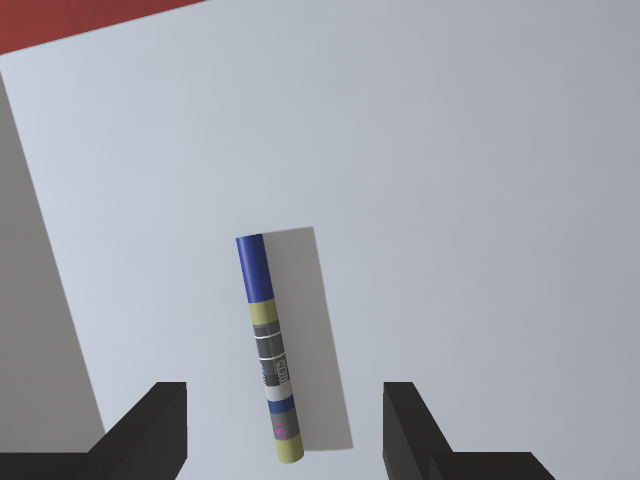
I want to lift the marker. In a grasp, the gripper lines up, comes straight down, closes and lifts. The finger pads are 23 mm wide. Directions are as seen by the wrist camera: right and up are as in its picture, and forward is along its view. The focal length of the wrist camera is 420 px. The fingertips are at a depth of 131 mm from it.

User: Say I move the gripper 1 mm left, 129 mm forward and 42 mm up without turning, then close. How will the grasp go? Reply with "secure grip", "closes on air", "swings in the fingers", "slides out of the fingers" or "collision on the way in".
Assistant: collision on the way in

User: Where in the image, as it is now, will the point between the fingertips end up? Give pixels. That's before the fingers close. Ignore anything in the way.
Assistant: [300, 261]

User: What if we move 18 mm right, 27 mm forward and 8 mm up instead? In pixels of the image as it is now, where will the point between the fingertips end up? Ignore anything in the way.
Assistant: [340, 364]

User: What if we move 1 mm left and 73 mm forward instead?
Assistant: [295, 353]

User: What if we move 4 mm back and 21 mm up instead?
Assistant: [284, 352]

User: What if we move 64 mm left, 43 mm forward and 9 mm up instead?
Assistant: [140, 350]

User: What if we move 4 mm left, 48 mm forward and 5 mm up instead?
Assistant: [285, 356]

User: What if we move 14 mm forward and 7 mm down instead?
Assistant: [288, 421]

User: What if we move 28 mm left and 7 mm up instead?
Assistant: [195, 392]
